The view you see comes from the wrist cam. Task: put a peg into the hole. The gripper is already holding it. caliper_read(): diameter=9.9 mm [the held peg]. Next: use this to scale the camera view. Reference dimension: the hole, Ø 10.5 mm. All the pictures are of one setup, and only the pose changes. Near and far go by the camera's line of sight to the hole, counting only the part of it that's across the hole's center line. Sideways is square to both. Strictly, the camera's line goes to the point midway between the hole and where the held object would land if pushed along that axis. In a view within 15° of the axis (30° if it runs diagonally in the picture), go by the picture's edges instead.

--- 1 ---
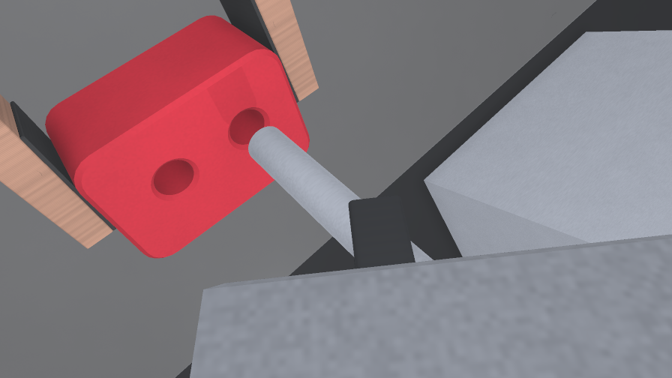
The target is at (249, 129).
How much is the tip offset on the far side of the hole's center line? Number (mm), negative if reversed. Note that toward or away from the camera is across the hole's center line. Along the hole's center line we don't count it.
0
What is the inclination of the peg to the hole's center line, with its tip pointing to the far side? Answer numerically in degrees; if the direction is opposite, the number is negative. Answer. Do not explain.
0
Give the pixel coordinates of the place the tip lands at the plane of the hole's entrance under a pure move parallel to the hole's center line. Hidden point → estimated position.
(249, 129)

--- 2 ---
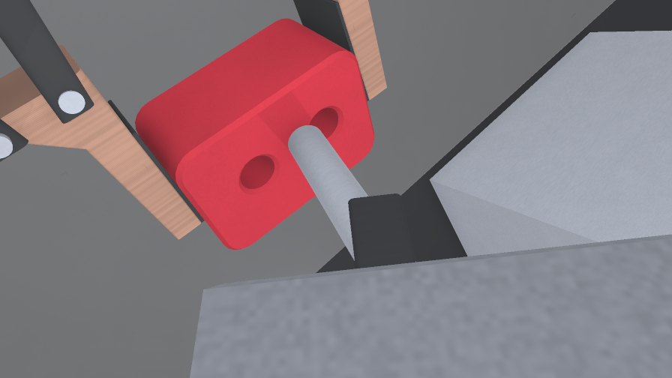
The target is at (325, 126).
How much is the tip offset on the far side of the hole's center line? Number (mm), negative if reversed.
-5
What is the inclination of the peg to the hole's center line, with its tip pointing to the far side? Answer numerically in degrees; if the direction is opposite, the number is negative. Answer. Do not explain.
+13
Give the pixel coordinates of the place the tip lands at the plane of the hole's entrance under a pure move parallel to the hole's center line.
(301, 137)

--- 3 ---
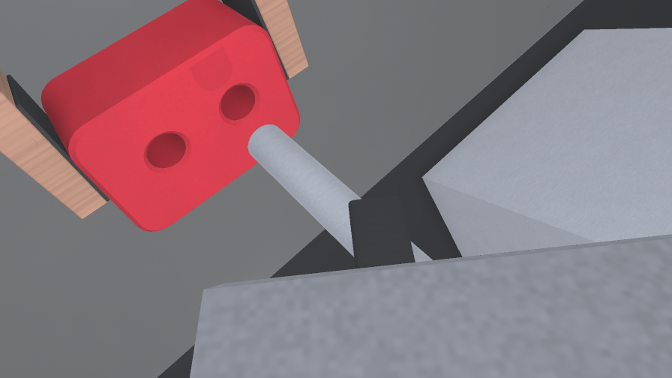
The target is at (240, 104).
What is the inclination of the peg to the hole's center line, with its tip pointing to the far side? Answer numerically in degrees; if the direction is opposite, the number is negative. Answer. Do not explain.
-1
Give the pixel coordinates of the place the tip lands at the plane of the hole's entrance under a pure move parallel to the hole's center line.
(235, 114)

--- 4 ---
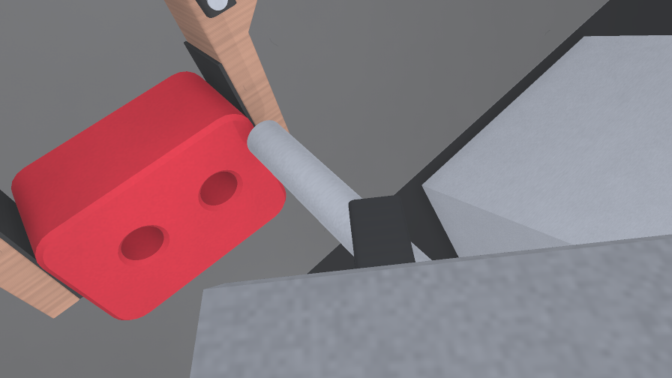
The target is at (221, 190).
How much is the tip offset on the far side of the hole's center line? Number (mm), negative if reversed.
-5
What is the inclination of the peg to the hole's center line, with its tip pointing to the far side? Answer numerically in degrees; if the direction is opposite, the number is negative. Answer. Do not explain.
-2
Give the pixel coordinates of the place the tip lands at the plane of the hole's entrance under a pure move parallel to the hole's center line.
(259, 133)

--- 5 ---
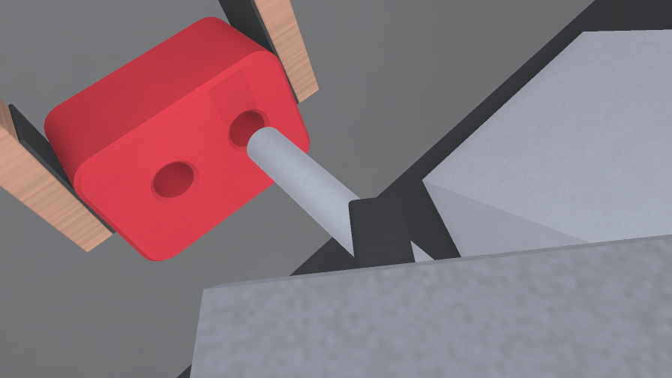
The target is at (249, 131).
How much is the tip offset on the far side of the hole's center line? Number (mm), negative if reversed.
0
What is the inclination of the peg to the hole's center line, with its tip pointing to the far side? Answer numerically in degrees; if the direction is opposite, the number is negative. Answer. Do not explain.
0
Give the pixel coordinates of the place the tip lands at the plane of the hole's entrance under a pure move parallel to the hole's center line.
(249, 131)

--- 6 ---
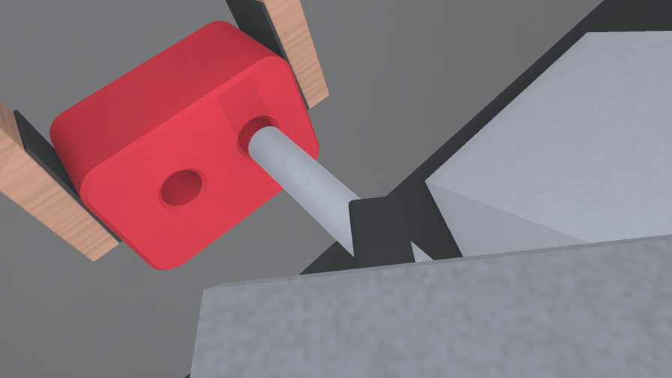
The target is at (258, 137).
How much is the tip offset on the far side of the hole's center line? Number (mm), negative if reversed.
0
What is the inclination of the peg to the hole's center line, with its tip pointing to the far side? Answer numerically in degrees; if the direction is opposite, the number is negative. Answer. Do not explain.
0
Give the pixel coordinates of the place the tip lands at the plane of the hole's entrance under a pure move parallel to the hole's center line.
(259, 138)

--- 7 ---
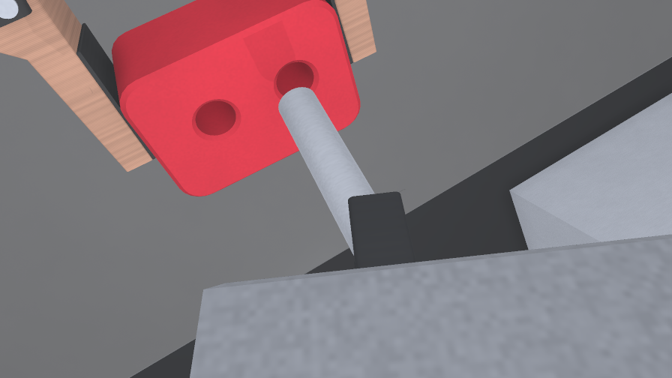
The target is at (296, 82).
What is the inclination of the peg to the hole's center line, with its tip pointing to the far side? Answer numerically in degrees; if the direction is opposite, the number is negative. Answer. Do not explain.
-9
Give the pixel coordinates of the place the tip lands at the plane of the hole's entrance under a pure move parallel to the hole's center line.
(286, 86)

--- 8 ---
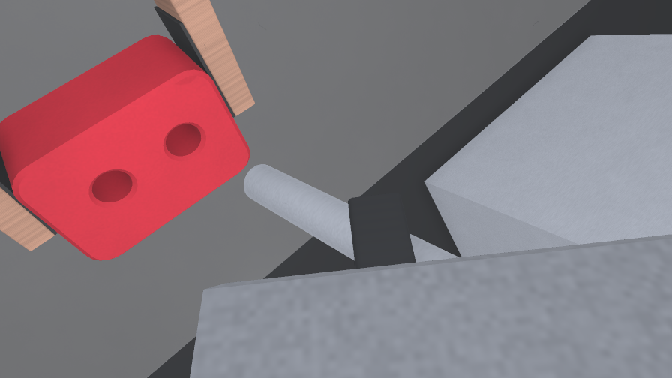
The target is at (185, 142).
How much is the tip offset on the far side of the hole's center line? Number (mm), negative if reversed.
+6
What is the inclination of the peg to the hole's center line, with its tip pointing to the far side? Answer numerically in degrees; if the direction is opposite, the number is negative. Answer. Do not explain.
+10
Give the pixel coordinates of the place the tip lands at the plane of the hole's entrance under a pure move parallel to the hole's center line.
(217, 137)
